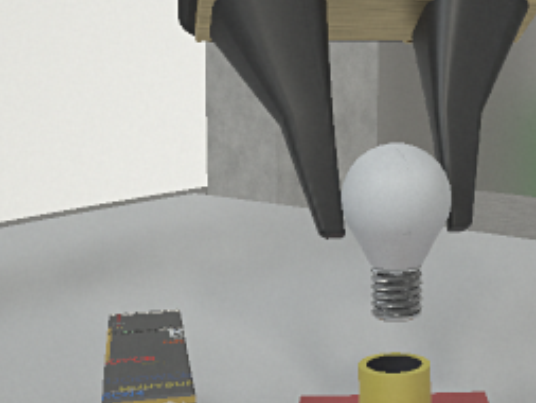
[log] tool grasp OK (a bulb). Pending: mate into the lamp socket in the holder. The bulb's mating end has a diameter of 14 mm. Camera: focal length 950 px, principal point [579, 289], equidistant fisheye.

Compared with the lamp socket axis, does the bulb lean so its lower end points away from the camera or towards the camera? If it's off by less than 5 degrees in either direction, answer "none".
none
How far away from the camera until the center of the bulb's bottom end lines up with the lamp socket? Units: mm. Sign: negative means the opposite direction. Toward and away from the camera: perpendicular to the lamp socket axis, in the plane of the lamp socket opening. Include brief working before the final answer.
Lower end at [396, 315], lamp socket at [394, 363]
Gap along the axis ≈ 13.9 mm
Pushed straight in, it lands at [397, 364]
Its miss has a component of 1.1 px towards the camera
Scale that way ≈ 1.19 px/mm
Offset = 1.1 / 1.19 = 0.9 mm
=> +0.9
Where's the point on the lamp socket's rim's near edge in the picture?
[394, 373]
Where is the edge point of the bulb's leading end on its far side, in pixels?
[396, 308]
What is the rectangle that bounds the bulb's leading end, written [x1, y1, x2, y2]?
[371, 308, 421, 322]
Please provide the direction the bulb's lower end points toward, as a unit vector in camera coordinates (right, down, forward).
[-0.04, 0.97, 0.24]
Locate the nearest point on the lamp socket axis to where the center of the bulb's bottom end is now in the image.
[393, 314]
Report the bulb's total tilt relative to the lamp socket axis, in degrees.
0 degrees
